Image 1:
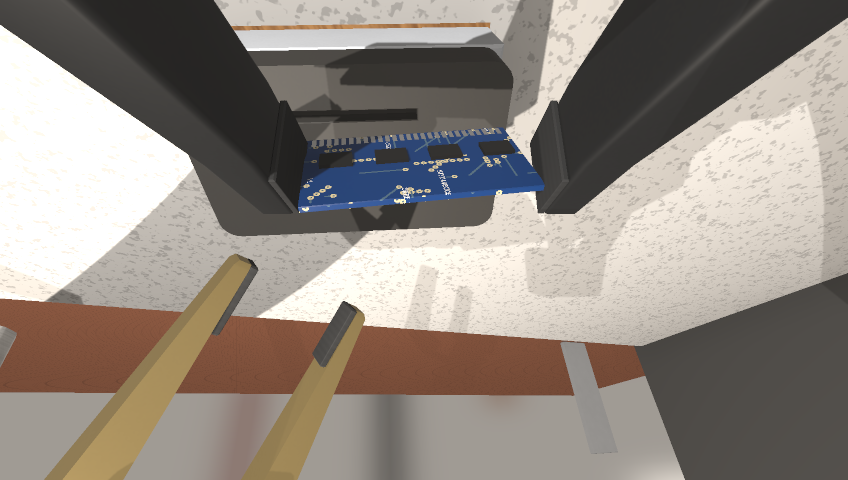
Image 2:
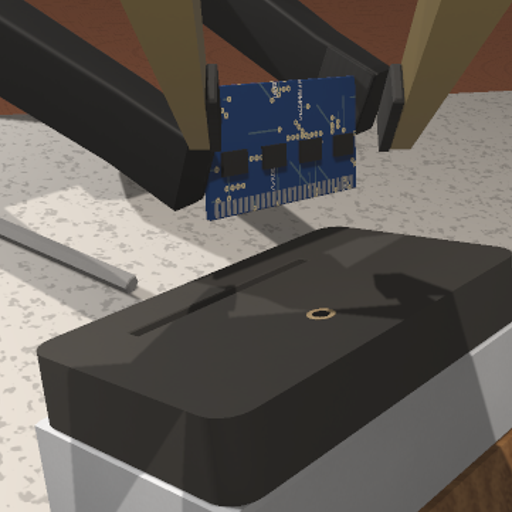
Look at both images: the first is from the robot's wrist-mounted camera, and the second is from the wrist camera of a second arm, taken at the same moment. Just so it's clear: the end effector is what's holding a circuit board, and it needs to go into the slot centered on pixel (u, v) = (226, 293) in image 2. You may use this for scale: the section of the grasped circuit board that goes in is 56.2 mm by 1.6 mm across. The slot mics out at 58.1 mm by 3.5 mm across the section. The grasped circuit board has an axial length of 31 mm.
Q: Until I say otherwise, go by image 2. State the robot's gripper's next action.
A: Tilt the circuit board's tail end 4.3° left and 2.9° toward the camera, pivoting on its leading end. Move the circuit board 17.6 mm left and 18.0 mm toward the camera. Then push it straight in.
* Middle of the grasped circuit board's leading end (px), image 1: (408, 136)
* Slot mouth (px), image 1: (326, 116)
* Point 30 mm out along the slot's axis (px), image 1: (312, 163)
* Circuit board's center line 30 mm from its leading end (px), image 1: (426, 195)
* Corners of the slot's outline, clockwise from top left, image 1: (230, 113), (417, 108), (417, 119), (234, 124)
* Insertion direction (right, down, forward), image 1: [-0.07, -0.66, 0.75]
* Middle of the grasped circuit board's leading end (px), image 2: (287, 202)
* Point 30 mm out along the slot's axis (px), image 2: (212, 172)
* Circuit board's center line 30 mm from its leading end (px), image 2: (284, 85)
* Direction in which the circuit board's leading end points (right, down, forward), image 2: [0.03, 0.98, 0.19]
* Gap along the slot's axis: 16.4 mm
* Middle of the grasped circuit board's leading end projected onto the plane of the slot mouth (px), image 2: (293, 263)
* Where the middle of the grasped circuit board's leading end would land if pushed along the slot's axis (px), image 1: (405, 113)
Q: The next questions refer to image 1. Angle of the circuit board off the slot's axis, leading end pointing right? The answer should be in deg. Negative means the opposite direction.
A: -5.2
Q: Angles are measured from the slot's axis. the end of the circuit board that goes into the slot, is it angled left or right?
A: left
